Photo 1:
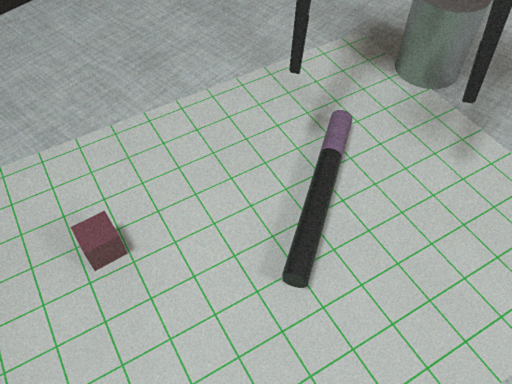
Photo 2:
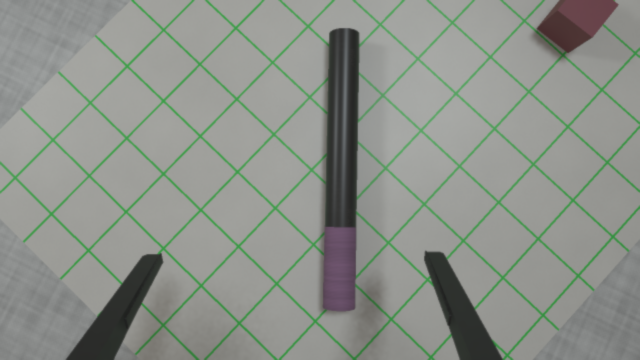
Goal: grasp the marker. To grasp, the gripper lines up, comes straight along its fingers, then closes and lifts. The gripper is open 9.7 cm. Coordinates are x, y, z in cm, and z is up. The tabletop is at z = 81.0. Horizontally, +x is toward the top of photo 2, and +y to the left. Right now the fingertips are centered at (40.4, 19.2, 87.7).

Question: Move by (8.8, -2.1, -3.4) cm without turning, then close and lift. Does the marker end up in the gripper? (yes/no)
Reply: no
